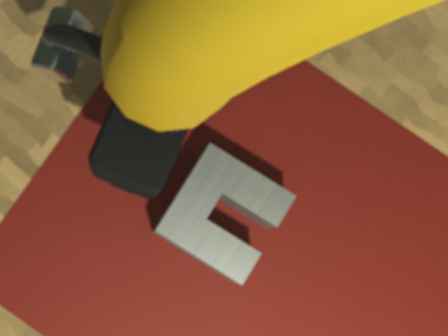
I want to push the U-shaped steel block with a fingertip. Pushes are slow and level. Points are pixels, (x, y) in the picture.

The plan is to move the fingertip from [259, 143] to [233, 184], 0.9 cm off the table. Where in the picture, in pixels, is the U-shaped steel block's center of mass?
[218, 212]

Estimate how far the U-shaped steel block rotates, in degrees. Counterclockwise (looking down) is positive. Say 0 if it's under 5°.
0
